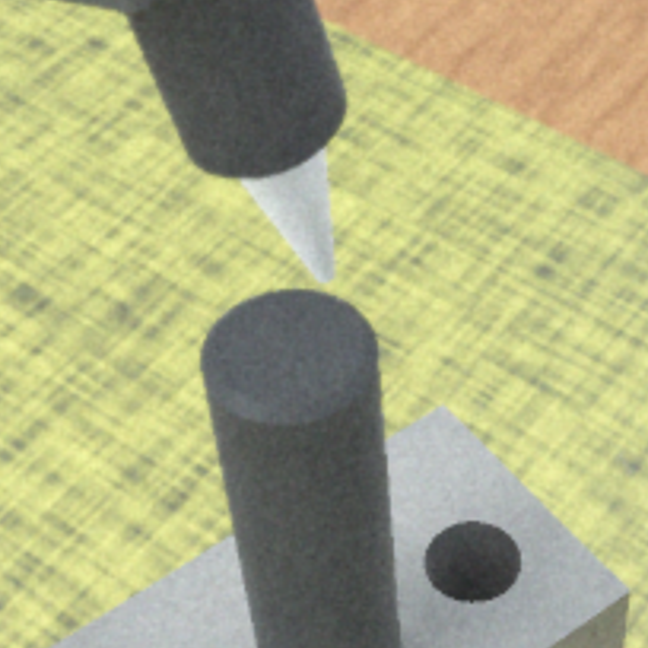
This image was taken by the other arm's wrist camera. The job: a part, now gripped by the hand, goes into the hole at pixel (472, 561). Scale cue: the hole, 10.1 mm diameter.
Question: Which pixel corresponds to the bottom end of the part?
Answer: (325, 274)
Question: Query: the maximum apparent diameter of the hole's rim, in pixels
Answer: 98 px
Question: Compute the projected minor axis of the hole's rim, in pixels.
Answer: 81 px
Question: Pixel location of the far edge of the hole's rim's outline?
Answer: (469, 521)
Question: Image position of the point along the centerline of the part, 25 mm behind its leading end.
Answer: (243, 64)
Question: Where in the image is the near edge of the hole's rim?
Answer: (476, 602)
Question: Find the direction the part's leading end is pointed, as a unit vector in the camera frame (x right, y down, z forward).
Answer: [0.20, 0.59, 0.78]
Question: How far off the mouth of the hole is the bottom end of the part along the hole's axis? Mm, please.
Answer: 34 mm
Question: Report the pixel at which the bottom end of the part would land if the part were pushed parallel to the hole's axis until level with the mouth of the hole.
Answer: (349, 497)
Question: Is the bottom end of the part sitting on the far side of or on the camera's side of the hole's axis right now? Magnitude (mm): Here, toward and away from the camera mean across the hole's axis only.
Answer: Far side, 9 mm
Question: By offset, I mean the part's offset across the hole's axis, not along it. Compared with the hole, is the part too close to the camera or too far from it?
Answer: Too far
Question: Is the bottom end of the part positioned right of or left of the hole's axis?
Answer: Left
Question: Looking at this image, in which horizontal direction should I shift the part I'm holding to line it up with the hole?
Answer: To the right.
